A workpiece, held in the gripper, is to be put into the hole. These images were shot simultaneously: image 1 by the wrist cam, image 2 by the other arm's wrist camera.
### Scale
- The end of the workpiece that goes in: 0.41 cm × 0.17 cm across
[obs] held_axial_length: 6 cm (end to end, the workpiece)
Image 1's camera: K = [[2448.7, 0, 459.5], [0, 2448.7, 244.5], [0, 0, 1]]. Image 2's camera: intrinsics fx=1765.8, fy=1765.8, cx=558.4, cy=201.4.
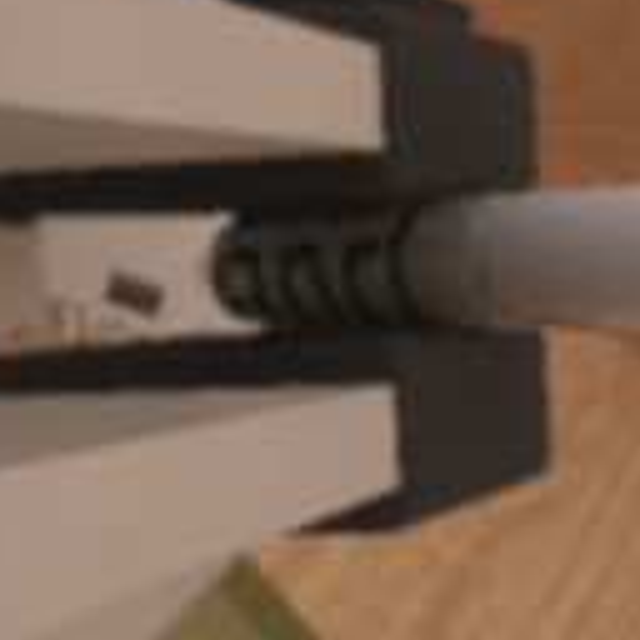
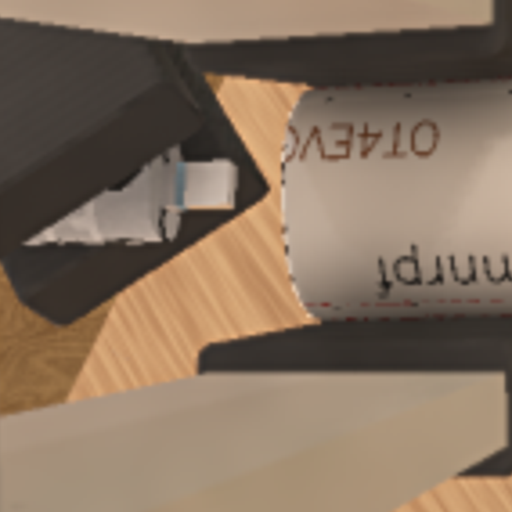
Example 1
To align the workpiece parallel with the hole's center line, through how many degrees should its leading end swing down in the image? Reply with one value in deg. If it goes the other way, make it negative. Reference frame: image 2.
0
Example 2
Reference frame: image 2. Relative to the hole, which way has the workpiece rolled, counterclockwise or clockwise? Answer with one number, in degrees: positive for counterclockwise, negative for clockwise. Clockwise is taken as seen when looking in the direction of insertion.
13
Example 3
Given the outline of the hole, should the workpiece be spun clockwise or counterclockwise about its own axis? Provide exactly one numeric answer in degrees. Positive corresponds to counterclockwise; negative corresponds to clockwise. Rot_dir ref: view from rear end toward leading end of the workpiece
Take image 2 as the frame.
-13
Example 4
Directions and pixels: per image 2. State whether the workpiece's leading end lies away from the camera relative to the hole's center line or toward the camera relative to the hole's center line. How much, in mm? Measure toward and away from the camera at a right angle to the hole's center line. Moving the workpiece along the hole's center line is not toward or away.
toward, 1 mm
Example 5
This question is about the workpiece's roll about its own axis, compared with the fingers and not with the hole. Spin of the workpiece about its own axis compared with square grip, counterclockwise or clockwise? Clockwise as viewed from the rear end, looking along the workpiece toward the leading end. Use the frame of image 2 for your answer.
clockwise
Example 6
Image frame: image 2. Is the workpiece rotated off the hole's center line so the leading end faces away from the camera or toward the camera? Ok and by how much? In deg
0°
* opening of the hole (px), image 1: (135,294)
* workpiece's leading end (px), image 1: (217,273)
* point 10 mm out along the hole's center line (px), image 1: (215,292)
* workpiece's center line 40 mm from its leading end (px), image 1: (635,257)
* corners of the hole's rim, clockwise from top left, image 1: (112,268), (166,289), (157,321), (103,299)
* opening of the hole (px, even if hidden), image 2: (347,188)
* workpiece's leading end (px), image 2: (231,184)
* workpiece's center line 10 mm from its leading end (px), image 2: (129,188)
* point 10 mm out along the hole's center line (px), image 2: (243,191)
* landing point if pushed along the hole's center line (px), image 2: (343,180)
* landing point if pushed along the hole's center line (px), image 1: (131,276)
